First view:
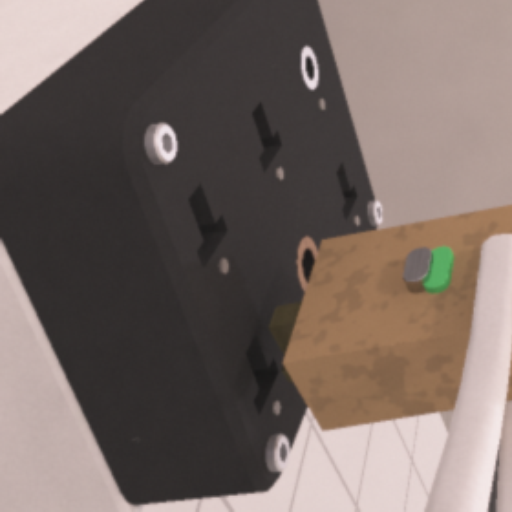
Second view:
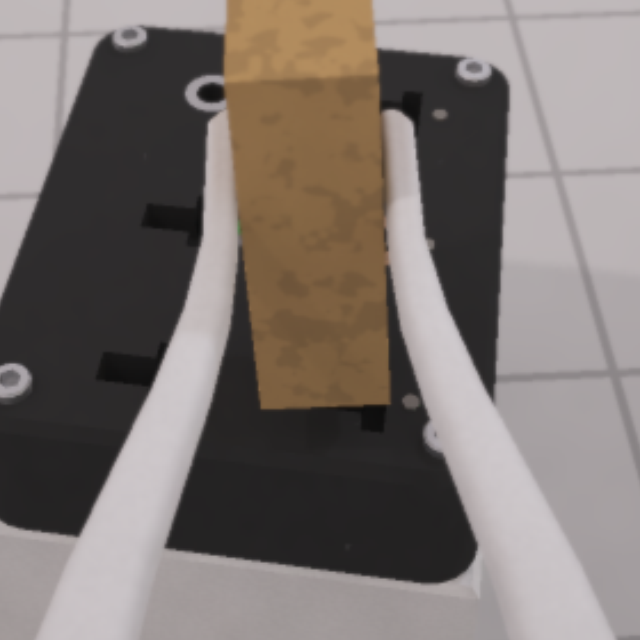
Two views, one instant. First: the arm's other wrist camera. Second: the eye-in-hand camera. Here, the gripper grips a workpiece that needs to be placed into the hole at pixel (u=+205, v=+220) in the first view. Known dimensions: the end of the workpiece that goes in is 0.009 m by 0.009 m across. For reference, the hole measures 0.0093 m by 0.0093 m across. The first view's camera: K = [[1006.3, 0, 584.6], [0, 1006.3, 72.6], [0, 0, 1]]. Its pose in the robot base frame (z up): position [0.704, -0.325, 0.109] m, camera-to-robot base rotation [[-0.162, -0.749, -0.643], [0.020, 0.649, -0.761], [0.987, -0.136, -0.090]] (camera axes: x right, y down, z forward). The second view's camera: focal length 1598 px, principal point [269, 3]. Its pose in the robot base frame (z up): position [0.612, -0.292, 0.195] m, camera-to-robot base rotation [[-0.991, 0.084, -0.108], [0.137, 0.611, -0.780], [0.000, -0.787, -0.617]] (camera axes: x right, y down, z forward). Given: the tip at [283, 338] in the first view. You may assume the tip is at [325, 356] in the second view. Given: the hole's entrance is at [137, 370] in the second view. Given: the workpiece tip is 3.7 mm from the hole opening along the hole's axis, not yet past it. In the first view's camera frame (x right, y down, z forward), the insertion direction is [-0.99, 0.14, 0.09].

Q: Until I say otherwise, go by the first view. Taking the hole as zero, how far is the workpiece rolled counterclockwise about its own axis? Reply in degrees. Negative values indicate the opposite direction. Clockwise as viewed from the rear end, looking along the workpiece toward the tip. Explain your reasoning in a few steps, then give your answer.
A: Across its tip, its midline runs from [272, 318] to [294, 358]
Matched to the hole, that would run from [273, 314] to [293, 361]
So it's rolled about 9° counterclockwise
So: 9

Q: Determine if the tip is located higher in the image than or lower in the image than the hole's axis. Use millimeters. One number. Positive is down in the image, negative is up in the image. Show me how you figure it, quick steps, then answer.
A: Tip at [283, 338], hole at [205, 220]
Gap along the axis ≈ 3.7 mm
Pushed straight in, it lands at [259, 341]
Its miss has a component of 126.3 px down in the image
Scale that way ≈ 7.27 px/mm
Offset = 126.3 / 7.27 = 17.4 mm
So: 17.4

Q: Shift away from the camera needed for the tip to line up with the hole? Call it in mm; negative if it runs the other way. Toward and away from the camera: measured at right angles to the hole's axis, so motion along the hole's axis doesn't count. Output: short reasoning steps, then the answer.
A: The first view: tip at [283, 338], hole at [205, 220]
The second view: tip at [325, 356], hole at [137, 370]
Let g be the gap along the axis, d the offset away from the first view's camera, and s the offset downward in the first view
s ≈ 17.4 mm
In the first view it looks 9.1 mm out along the axis: 0.89 g + 0.45 d - 0.03 s = 9.1
In the second view it looks 22.0 mm across the axis (right is positive): 0.76 d + 0.66 s = 22.0
Solving: g = 3.8 mm, d = 13.8 mm
So: -13.8

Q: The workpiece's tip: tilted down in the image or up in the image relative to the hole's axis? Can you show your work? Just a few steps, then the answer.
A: Tip at [283, 338]
20 mm back along its center line: [415, 315]
If it were straight, that would be at [417, 322]
The difference has a component of 7.9 px up in the image
At about 7.17 px/mm, that's 7.9 / 7.17 = 1.1 mm
Its rear end leans asin(1.1 / 20) = 3° that way, so its tip points down in the image
So: Down

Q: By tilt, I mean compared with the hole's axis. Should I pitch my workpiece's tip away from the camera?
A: No.
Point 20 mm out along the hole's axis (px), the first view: [349, 202]
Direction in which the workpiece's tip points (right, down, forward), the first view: [-0.97, 0.20, 0.12]
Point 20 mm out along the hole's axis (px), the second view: [127, 254]
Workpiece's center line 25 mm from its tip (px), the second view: [314, 205]
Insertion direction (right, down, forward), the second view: [0.00, 0.79, 0.62]
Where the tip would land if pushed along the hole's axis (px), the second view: [324, 377]
